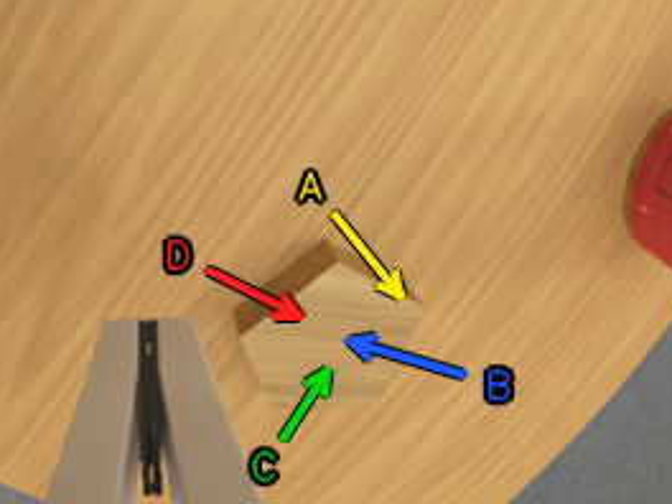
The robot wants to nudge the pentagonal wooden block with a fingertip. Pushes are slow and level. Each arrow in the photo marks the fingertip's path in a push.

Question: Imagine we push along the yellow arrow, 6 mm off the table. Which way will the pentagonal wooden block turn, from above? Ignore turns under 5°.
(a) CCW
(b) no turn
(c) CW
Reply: c
